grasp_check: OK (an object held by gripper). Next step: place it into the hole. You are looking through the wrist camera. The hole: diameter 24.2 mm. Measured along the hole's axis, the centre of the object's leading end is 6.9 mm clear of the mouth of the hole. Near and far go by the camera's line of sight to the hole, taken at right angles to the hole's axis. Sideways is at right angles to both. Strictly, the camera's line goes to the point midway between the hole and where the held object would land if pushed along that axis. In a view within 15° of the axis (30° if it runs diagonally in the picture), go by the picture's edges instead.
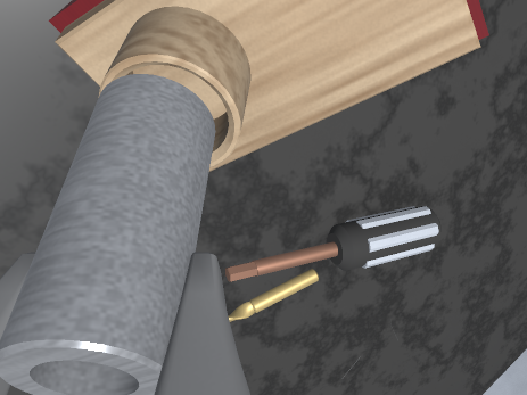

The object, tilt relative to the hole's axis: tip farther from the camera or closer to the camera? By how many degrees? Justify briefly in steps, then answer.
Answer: If it were straight, the object would be seen about 40° from end-on
It's seen about 42° from end-on
Its tail end leans 42 - 40 = 2° farther from the camera, so its tip points closer to the camera
Answer: Closer, 2°

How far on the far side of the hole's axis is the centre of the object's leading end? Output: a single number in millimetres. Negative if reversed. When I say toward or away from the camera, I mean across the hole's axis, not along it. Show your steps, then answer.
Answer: Tip at (157, 123), hole at (171, 120)
Gap along the axis ≈ 6.9 mm
Pushed straight in, it lands at (165, 103)
Its miss has a component of 12.8 px closer to the camera
Scale that way ≈ 3.7 px/mm
Offset = 12.8 / 3.7 = 3.5 mm
Answer: -3.5

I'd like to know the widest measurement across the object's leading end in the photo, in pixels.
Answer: 123 px

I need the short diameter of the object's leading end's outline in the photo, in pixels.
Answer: 84 px

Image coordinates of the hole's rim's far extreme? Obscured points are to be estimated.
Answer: (157, 158)

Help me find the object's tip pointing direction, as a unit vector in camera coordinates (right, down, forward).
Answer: [-0.03, -0.81, 0.58]

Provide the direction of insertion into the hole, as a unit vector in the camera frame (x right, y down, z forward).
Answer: [0.00, -0.77, 0.64]

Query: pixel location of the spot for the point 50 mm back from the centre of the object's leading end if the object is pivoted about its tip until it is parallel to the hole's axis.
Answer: (74, 344)
